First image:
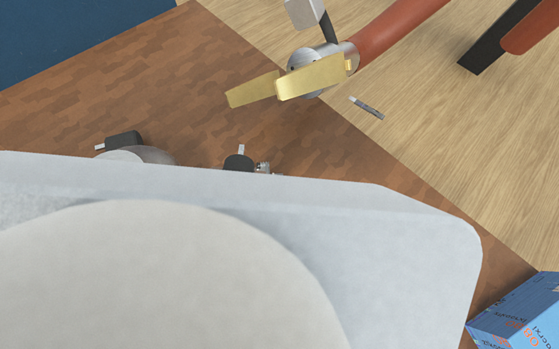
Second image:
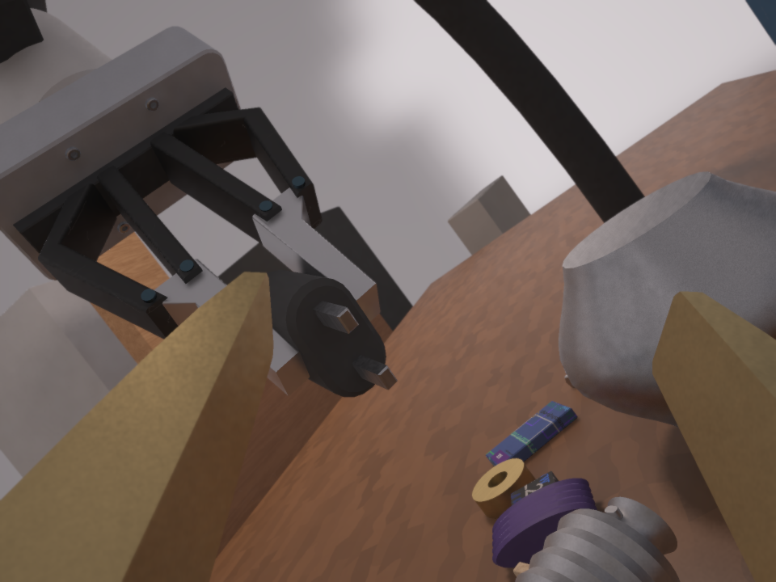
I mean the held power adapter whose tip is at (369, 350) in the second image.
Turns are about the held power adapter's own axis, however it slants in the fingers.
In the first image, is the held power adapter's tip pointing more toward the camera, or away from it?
Away
